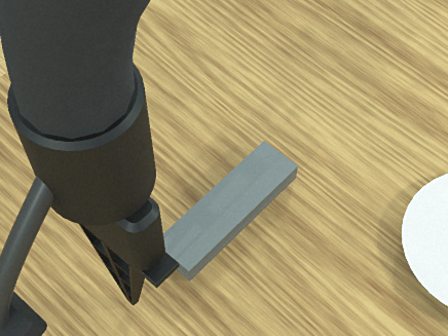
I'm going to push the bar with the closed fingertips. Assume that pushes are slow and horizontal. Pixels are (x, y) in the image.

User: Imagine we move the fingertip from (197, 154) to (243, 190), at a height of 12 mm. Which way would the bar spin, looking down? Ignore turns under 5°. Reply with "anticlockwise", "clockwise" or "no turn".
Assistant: clockwise
